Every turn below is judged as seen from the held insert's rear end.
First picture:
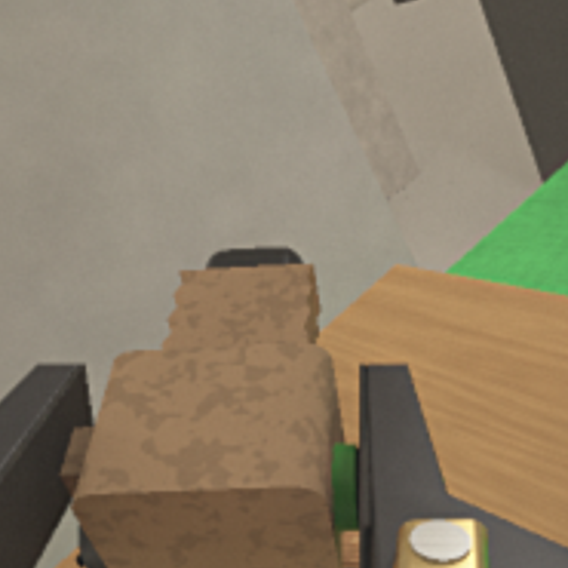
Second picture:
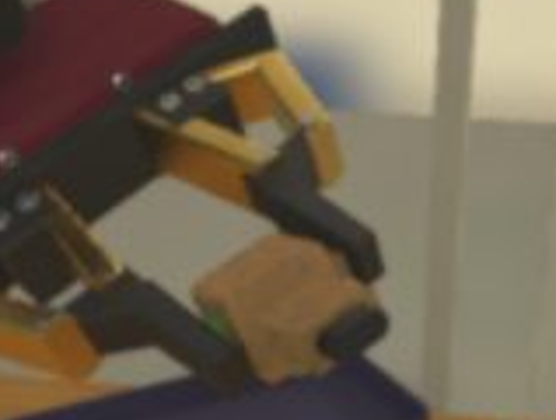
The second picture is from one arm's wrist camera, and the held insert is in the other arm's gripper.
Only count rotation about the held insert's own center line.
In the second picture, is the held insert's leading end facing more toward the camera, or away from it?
Toward
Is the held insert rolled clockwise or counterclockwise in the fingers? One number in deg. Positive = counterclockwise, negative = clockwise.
+5
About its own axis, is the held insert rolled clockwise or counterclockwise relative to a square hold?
Counterclockwise
